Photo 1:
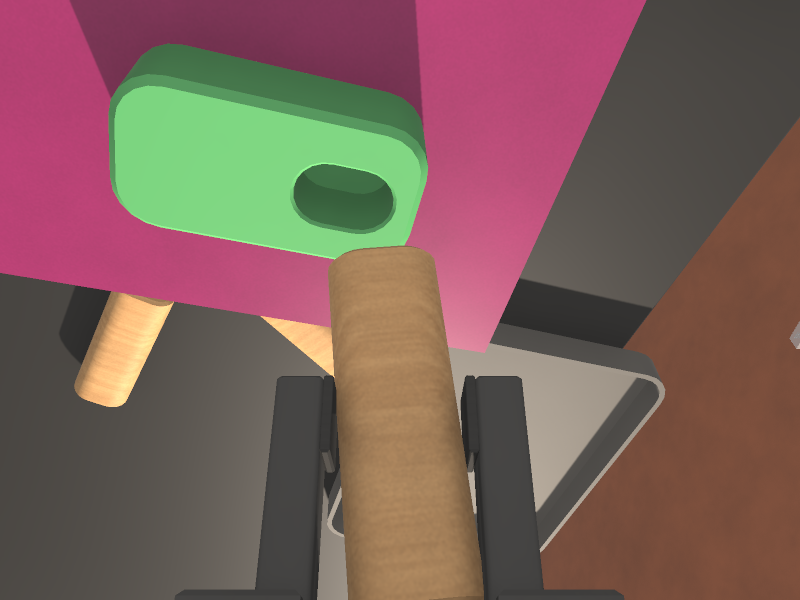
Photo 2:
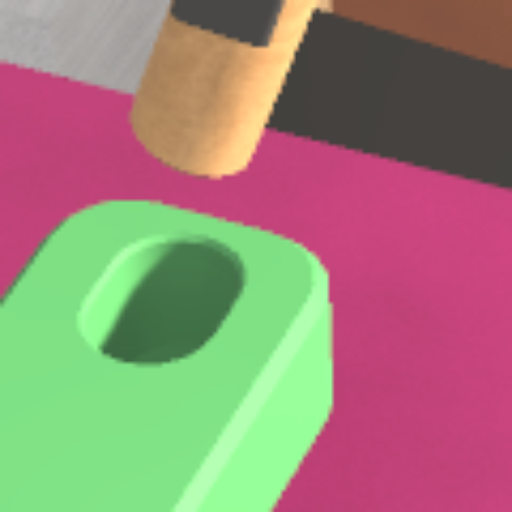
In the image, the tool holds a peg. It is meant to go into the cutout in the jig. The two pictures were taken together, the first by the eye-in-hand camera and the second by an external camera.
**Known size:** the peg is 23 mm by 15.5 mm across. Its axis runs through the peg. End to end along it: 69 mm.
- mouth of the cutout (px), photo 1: [343, 199]
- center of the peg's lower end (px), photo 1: [381, 264]
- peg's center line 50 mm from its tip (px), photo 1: [406, 498]
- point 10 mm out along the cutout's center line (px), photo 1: [342, 223]
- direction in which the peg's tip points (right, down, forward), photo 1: [-0.10, -0.87, 0.49]
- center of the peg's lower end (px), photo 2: [194, 122]
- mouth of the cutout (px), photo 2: [162, 297]
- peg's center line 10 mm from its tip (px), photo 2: [219, 59]
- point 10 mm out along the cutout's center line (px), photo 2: [158, 235]
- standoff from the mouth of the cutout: 21 mm
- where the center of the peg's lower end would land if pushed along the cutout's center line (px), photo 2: [202, 254]
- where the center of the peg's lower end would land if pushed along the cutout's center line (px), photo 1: [380, 211]
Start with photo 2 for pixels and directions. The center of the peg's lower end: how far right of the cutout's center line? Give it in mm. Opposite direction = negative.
5
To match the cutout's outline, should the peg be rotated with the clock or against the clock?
with
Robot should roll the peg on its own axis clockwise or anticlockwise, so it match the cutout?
clockwise
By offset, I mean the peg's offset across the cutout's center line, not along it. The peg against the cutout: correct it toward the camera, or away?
toward the camera
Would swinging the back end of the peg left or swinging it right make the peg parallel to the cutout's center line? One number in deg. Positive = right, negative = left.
-21
